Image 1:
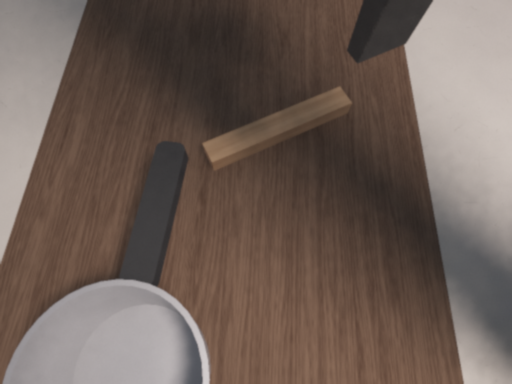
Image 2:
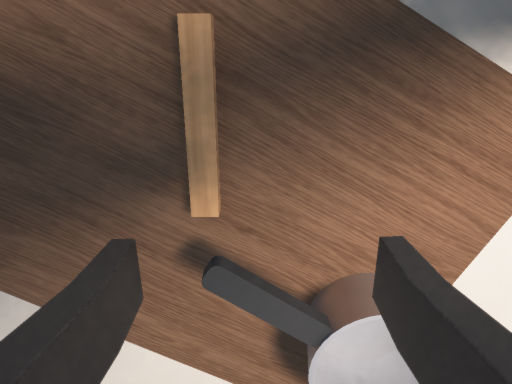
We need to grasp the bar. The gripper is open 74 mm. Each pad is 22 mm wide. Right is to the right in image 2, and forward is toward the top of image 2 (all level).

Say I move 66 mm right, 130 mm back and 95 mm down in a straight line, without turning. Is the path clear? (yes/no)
yes
